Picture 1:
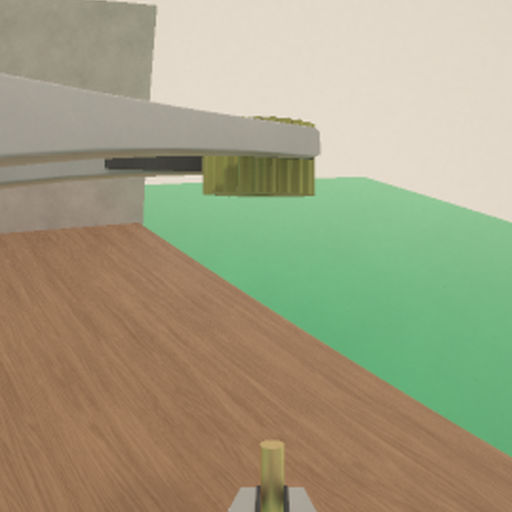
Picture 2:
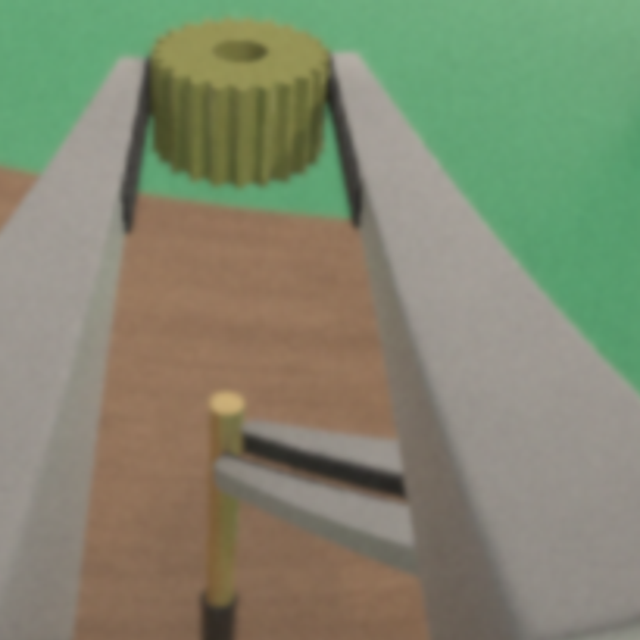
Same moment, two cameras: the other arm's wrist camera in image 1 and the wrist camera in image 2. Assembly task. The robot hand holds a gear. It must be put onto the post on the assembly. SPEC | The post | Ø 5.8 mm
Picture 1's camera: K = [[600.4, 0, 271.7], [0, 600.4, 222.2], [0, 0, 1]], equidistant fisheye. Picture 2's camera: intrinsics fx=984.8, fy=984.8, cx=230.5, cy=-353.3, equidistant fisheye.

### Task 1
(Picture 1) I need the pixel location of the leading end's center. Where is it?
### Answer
[258, 194]
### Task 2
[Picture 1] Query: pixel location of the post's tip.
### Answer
[272, 444]
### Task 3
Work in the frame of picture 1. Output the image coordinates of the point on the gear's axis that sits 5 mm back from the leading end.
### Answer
[259, 172]
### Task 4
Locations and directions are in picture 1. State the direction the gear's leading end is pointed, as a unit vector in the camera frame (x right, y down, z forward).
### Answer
[-0.01, 1.00, 0.00]
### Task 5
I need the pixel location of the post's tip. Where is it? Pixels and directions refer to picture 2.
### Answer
[226, 403]
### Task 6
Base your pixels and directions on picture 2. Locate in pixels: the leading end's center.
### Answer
[237, 144]
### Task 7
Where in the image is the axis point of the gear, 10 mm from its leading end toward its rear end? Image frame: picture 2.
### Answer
[239, 84]
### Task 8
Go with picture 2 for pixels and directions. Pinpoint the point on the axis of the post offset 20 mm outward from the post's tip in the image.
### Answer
[229, 323]
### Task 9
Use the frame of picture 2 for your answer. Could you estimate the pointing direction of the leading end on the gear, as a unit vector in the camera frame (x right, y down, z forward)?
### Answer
[-0.03, 1.00, 0.02]
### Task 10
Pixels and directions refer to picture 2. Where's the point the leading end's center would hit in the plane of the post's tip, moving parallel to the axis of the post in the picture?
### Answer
[227, 416]
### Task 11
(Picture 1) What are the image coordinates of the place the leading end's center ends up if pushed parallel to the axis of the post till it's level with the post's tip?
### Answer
[259, 446]
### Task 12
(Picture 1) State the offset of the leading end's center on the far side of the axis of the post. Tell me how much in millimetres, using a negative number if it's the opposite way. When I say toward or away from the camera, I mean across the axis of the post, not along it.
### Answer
-1.6
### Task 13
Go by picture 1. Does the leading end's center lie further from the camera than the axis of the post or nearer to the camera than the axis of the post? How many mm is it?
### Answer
1.6 mm nearer
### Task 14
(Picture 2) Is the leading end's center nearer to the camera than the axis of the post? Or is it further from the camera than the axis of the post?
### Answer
nearer
